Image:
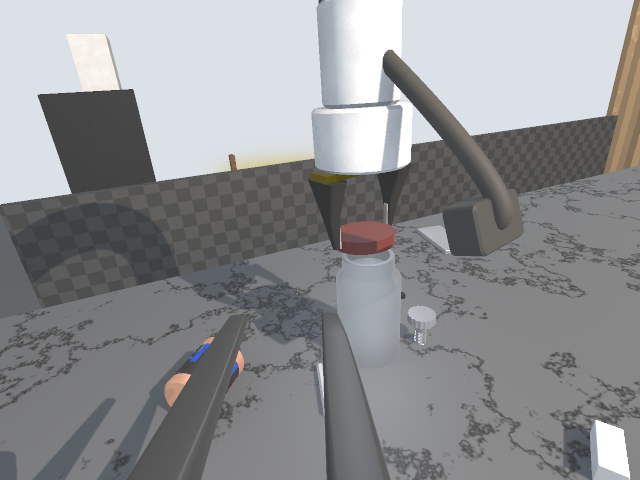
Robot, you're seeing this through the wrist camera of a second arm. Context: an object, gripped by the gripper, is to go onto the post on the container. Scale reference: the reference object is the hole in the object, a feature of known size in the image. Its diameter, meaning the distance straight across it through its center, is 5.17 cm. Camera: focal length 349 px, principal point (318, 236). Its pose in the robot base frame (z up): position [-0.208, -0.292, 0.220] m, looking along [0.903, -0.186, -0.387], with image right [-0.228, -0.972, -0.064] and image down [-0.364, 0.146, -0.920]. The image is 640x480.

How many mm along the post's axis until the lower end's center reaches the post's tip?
12.6 mm

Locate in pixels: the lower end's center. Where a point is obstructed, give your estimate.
(363, 242)

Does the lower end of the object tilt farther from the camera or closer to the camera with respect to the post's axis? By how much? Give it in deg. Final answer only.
Closer, 2°

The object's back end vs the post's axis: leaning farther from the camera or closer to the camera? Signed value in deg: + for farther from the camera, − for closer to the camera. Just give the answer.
2

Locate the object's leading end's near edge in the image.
(363, 255)

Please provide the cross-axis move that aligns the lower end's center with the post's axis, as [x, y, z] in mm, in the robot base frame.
[0.2, -4.1, 0.0]

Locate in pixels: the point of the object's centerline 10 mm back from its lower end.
(363, 232)

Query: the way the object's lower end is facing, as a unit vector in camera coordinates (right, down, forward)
[0.10, 0.93, 0.34]

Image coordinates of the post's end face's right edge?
(393, 254)

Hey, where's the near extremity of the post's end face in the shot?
(368, 266)

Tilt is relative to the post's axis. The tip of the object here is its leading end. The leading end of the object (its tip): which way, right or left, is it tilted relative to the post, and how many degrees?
Right, 2°

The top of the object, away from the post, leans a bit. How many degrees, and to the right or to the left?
2° to the left

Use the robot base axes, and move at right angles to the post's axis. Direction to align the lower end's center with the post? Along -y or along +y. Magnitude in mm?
-y, 4.1 mm

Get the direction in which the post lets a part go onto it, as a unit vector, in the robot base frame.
[0.00, 0.00, -1.00]

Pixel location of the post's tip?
(368, 254)

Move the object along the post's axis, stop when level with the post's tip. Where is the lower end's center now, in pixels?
(364, 255)

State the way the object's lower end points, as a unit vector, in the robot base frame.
[-0.05, -0.02, -1.00]

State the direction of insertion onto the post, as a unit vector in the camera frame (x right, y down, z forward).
[0.06, 0.92, 0.39]

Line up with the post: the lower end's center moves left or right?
Right

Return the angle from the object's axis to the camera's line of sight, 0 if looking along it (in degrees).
68°

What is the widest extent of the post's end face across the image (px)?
51 px

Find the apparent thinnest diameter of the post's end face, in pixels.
22 px
